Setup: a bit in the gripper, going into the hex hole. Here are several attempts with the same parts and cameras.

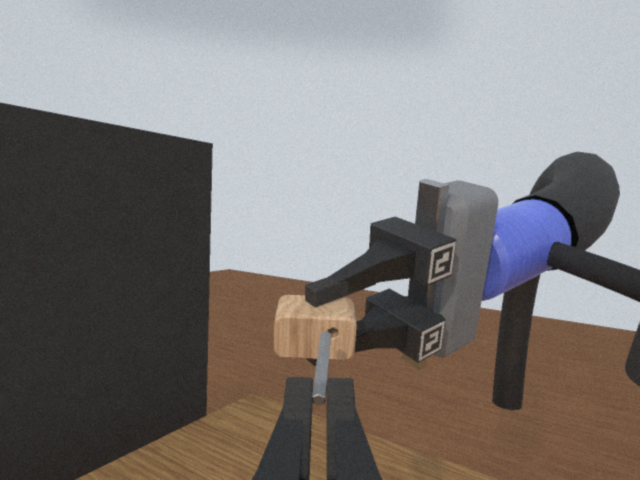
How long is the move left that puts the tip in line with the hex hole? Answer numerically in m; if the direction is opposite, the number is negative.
-0.0026
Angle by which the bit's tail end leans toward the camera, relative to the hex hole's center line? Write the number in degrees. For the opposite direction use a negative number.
0
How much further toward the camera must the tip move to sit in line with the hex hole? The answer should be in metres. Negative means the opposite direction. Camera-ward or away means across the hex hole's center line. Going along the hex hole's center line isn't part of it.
-0.0061
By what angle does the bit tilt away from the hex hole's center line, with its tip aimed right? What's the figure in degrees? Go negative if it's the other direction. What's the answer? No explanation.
3
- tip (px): (325, 335)
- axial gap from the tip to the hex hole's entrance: 0.0109 m

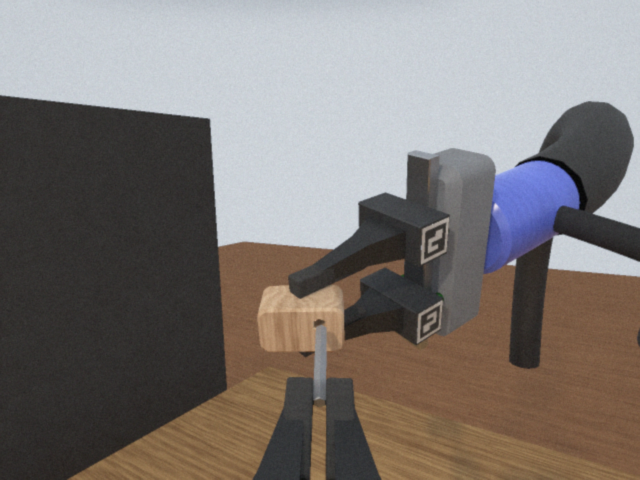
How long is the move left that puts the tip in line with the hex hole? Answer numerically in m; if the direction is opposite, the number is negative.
0.0005
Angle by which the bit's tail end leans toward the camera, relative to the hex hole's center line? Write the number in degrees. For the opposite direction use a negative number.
-2
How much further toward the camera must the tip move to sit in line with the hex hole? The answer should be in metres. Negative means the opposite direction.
-0.0017
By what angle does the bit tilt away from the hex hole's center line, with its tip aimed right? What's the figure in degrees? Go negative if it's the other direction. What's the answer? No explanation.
0
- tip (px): (321, 329)
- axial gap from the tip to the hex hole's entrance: 0.0045 m

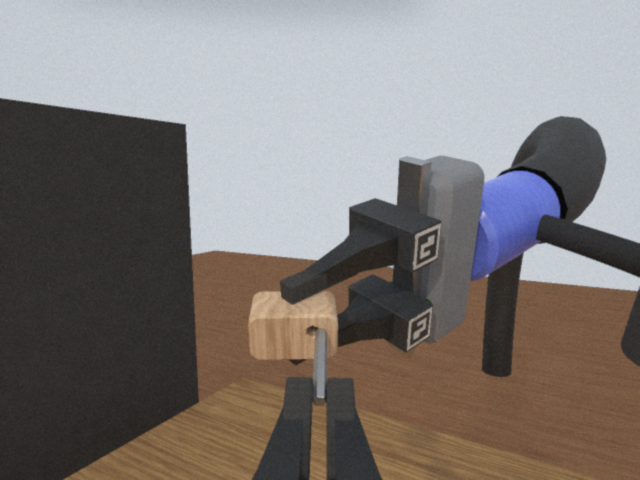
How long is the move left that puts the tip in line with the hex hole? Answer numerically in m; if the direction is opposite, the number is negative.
0.0027
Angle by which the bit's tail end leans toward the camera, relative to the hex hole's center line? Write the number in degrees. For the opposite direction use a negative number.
0
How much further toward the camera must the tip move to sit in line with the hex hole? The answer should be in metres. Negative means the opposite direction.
0.0001
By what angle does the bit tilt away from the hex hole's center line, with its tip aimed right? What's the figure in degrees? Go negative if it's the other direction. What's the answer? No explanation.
3
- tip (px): (320, 332)
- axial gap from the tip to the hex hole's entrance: 0.0002 m

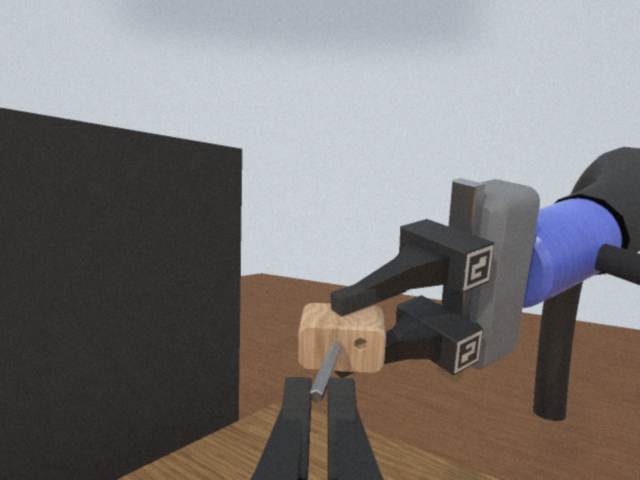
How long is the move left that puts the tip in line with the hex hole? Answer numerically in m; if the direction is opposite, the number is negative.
-0.0083
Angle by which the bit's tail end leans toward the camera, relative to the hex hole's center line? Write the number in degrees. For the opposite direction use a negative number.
8
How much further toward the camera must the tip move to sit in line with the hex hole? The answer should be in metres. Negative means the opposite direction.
-0.0006
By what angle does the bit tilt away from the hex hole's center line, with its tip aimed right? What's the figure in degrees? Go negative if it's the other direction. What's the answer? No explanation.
8
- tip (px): (336, 345)
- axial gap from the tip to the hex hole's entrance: 0.0019 m

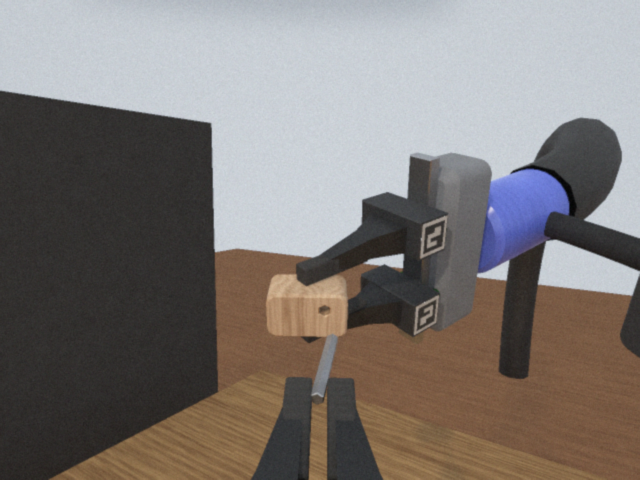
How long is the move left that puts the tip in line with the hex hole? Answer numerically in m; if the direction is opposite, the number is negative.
0.0027
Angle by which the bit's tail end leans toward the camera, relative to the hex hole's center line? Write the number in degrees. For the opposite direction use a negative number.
6
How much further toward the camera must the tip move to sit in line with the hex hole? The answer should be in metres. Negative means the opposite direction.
0.0011
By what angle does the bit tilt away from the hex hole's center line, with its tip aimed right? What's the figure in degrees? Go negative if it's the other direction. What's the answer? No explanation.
8
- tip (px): (332, 338)
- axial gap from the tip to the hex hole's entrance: 0.0150 m

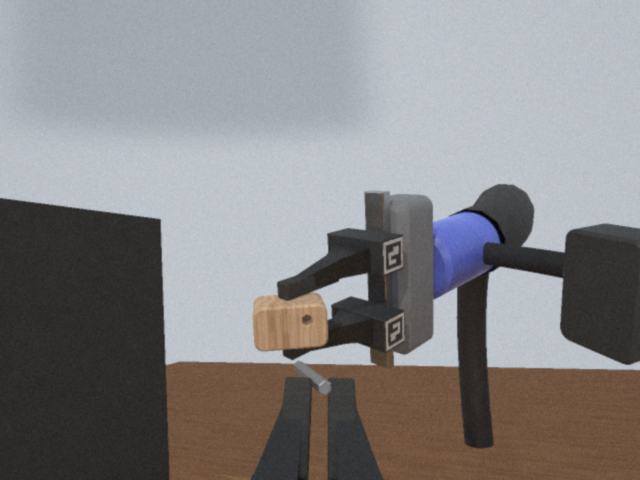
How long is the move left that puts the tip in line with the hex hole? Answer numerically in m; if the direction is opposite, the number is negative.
-0.0067
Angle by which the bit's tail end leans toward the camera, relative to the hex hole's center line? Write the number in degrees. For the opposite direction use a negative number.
13
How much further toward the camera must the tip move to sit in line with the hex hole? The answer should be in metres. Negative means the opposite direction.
0.0039
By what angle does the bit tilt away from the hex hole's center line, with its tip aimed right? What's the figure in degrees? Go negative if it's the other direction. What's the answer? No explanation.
-12
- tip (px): (298, 366)
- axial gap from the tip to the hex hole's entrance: 0.0288 m

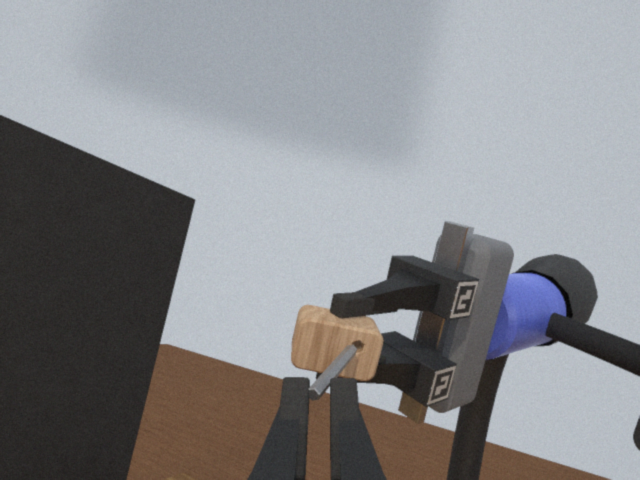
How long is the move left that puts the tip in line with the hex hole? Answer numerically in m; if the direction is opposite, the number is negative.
-0.0022
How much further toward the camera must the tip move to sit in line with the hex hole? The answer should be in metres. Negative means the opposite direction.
-0.0011
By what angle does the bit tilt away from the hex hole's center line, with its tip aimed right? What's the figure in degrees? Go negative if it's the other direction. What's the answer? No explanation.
25
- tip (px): (351, 349)
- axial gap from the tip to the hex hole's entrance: 0.0028 m

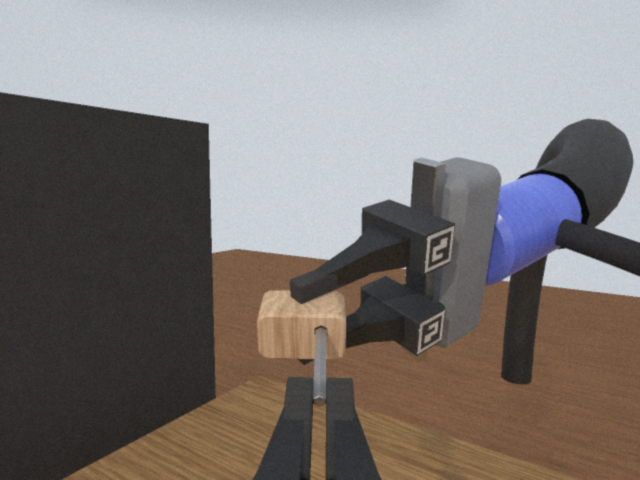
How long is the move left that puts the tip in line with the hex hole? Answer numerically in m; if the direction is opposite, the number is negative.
0.0000
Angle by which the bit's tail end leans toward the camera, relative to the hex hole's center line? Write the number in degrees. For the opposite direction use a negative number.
0
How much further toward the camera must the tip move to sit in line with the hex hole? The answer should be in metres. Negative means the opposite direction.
0.0000
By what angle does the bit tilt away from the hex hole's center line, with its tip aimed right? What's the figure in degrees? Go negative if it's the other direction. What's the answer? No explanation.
0
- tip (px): (320, 332)
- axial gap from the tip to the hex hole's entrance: 0.0001 m
